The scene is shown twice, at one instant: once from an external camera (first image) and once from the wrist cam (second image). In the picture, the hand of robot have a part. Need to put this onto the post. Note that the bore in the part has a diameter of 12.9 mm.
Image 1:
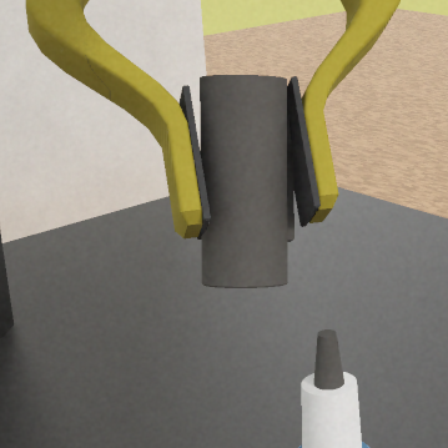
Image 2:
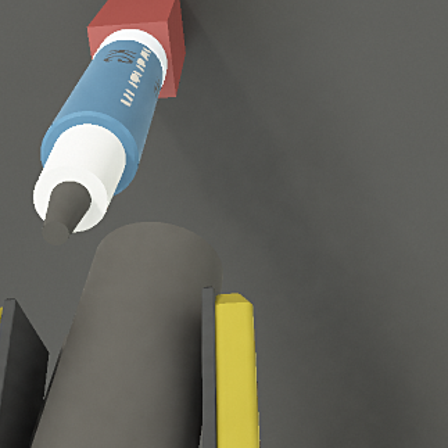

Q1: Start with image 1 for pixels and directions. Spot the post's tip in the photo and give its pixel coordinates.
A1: [327, 333]
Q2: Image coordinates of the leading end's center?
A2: [245, 284]
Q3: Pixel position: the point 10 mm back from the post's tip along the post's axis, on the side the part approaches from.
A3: [324, 285]
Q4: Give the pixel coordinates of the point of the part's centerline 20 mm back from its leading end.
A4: [244, 175]
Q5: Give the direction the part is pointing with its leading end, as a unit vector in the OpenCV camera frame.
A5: [0.00, 1.00, 0.08]
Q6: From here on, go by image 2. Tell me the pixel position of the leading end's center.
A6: [159, 267]
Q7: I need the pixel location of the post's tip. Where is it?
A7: [55, 233]
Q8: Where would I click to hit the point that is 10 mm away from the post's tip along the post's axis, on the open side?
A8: [38, 271]
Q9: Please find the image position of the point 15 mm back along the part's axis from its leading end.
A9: [135, 371]
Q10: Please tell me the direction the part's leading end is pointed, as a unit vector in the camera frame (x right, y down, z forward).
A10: [0.04, -0.58, 0.81]
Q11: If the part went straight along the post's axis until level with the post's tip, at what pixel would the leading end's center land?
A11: [167, 218]
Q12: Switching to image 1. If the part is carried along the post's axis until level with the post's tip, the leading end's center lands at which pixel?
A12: [249, 348]
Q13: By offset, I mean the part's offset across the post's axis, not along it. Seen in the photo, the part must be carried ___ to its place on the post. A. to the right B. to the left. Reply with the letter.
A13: A
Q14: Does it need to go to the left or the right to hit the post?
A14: right
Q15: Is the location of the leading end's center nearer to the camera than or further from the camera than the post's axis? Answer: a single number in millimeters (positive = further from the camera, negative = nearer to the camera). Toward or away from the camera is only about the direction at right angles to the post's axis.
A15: -4.4
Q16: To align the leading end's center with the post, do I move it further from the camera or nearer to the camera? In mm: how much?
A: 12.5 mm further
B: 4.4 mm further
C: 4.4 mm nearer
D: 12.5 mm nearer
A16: B
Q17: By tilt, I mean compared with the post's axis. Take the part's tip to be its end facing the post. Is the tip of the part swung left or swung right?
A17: It's swung left.
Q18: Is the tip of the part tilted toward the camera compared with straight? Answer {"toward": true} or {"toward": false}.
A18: {"toward": true}
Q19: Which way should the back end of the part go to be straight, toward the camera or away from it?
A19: Toward the camera, by 17°.
